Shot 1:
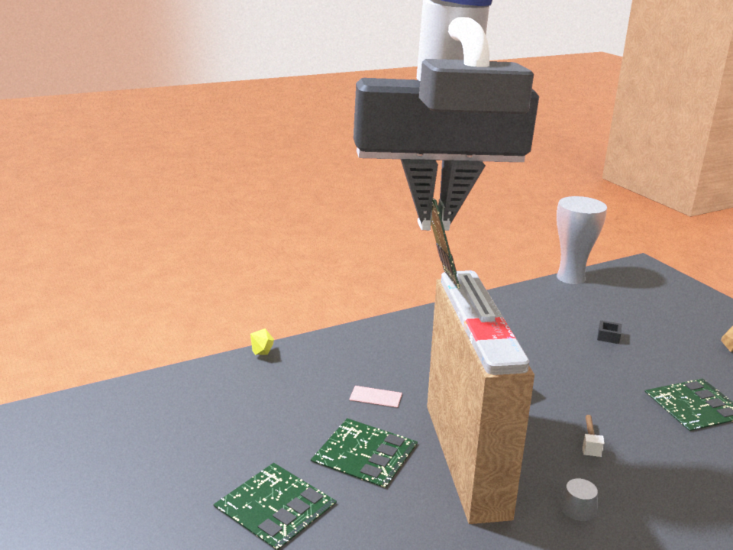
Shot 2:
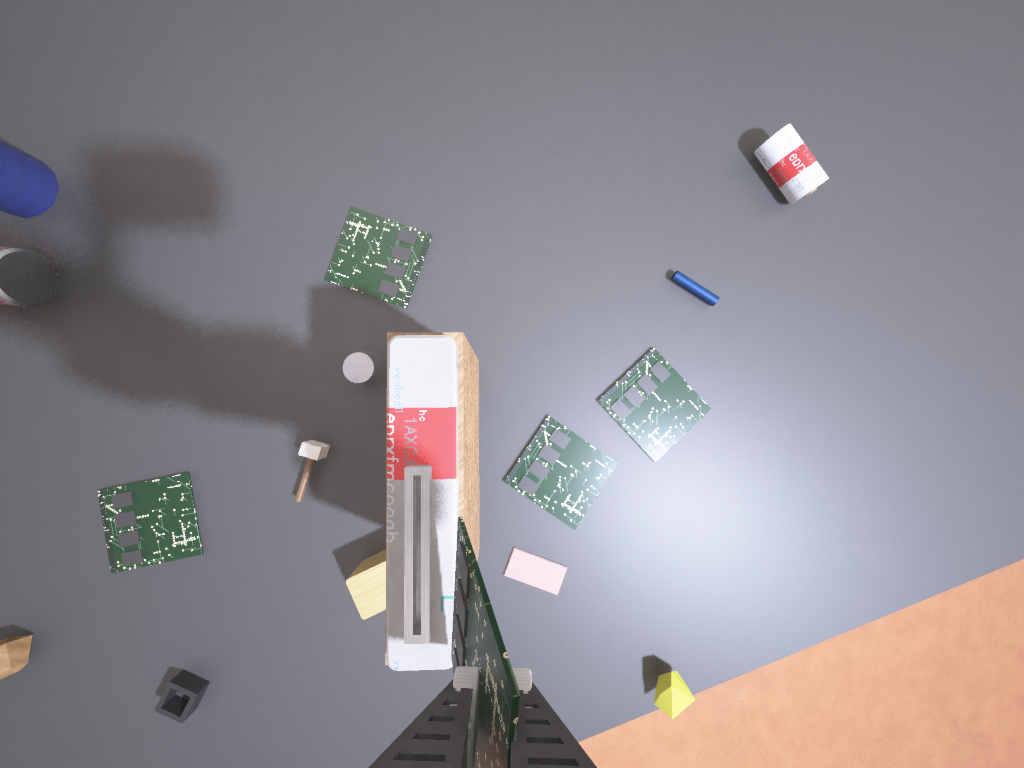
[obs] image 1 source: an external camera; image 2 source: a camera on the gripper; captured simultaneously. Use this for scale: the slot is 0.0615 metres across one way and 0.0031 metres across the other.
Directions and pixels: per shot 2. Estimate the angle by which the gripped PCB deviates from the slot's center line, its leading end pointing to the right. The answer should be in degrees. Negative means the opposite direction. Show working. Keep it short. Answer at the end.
Leading end at (456, 589)
50 mm back along its center line: (489, 735)
If it were straight, that would be at (432, 696)
The difference has a component of 69.4 px to the right
At about 4.1 px/mm, that's 69.4 / 4.1 = 16.9 mm
Its tail end leans asin(16.9 / 50) = 20° that way, so its leading end points to the left
Final answer: -20

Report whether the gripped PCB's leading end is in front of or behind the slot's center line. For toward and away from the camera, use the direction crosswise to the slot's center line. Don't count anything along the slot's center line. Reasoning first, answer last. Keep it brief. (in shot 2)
Shot 2: leading end at (456, 589), slot at (416, 554)
Shot 1: leading end at (451, 279), slot at (475, 293)
Let g be the gap along the axis, d the offset away from shot 2's camera, and s the offset to the right in shot 2
s ≈ 18.6 mm
In shot 2 it looks 4.2 mm out along the axis: 0.42 g + 0.9 d - 0.12 s = 4.2
In shot 1 it looks 8.7 mm out along the axis: 0.89 g + 0.45 d + 0.02 s = 8.7
Solving: g = 7.5 mm, d = 3.6 mm
Final answer: Behind

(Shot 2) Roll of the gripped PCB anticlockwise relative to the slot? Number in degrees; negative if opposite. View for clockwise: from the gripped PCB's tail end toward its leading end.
-2

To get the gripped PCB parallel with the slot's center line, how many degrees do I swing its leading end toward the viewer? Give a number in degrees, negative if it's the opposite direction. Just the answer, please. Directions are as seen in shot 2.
-9

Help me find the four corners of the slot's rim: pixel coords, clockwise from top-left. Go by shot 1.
(463, 275), (467, 275), (489, 314), (485, 314)

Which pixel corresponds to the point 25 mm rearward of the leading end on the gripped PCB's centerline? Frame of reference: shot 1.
(443, 247)

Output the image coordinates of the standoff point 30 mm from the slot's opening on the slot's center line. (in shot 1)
(479, 256)

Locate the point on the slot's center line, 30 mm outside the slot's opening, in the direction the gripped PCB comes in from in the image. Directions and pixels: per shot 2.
(395, 594)

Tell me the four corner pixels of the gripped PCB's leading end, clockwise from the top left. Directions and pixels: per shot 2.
(457, 519), (462, 518), (455, 653), (451, 654)

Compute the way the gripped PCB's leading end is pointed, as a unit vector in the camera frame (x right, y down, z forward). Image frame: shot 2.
[-0.30, -0.22, 0.93]

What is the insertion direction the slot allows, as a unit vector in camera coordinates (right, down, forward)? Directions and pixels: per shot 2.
[-0.03, 0.04, 1.00]

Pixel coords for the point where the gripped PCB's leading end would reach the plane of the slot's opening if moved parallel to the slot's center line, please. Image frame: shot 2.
(458, 579)

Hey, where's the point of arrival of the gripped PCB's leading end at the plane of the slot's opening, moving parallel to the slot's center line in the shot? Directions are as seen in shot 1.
(450, 288)

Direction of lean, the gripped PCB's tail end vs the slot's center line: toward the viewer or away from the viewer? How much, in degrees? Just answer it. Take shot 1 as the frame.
10° away

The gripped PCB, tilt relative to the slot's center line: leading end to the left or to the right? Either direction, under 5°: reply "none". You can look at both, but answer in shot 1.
Right

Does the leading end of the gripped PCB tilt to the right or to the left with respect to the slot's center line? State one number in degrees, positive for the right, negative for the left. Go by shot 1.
19
